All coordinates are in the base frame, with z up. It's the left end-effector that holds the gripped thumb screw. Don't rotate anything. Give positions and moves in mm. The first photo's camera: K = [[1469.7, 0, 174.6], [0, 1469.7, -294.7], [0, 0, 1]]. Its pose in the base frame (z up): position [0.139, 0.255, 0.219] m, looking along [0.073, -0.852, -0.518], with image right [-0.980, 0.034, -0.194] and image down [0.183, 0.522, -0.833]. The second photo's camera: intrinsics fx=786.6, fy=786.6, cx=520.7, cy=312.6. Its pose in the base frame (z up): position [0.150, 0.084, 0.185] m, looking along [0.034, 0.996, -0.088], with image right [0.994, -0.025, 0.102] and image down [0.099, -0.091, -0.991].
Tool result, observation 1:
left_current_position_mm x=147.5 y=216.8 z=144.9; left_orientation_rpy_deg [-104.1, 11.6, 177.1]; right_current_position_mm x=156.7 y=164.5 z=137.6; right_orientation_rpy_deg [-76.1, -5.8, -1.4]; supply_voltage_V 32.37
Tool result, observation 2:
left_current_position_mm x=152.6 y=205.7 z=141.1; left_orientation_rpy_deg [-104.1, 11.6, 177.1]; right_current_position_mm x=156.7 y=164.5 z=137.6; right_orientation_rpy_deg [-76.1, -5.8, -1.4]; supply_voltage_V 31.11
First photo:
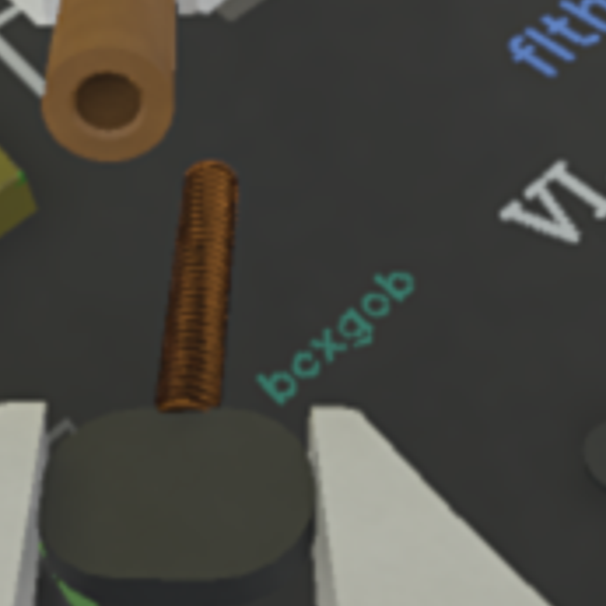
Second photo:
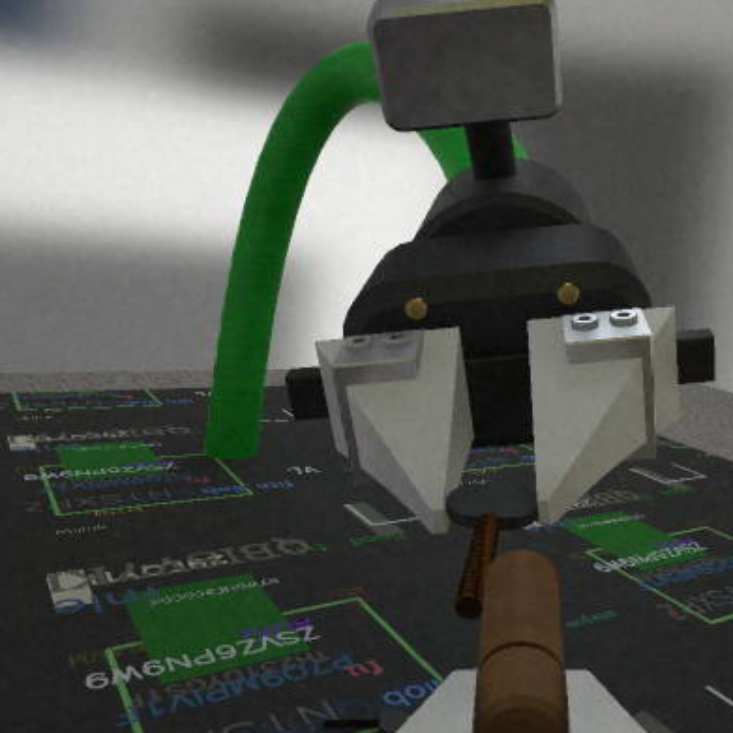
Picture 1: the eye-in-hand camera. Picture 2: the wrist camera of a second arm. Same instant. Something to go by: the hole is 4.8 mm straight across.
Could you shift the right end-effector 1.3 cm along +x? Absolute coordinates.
x=169.7 y=164.5 z=137.6

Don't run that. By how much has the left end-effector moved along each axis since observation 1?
x=5.1 y=-11.1 z=-3.8

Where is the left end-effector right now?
x=152.6 y=205.7 z=141.1
